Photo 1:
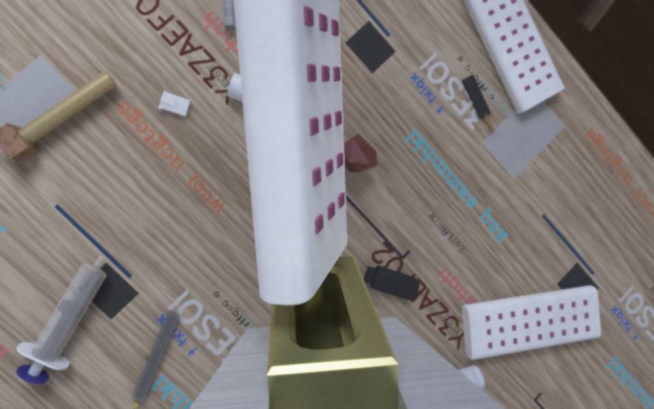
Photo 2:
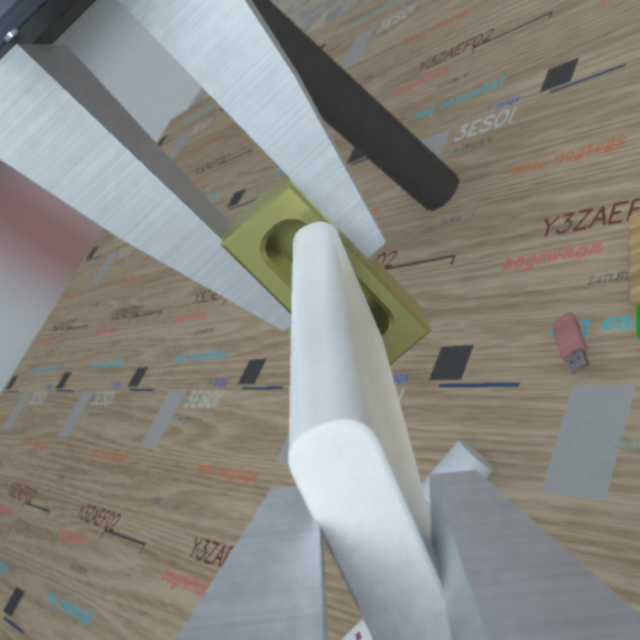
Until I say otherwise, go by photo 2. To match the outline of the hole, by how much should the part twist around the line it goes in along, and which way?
Anticlockwise, 20°.
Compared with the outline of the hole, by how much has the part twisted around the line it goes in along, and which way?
Clockwise, 20°.
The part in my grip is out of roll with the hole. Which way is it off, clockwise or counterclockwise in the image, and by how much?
Clockwise, by 20°.
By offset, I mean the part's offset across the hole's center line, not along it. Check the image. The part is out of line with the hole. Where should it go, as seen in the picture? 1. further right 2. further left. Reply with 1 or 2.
2
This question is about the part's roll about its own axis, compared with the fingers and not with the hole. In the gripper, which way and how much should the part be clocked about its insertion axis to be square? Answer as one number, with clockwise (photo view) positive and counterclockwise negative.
18°
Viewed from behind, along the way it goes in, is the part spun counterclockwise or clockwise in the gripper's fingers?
counterclockwise
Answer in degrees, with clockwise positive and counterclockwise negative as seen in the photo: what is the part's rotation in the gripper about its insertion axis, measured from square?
-18°
